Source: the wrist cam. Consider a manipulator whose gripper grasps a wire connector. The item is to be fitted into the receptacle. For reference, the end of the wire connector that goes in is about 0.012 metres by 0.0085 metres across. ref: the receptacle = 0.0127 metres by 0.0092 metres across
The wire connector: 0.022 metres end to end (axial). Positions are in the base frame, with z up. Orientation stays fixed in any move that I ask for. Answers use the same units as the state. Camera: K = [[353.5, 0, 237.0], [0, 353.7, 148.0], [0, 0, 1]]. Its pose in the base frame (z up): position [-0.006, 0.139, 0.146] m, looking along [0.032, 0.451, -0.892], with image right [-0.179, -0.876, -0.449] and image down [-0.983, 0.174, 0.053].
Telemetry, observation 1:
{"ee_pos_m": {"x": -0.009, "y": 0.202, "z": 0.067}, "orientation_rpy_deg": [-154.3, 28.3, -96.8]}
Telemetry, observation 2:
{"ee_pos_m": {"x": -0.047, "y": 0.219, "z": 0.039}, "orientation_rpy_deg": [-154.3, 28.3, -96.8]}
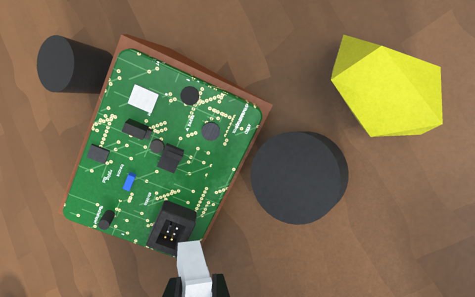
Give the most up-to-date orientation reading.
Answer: [-154.3, 28.3, -96.8]

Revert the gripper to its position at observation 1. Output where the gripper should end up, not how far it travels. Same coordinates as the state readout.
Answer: {"x": -0.009, "y": 0.202, "z": 0.067}
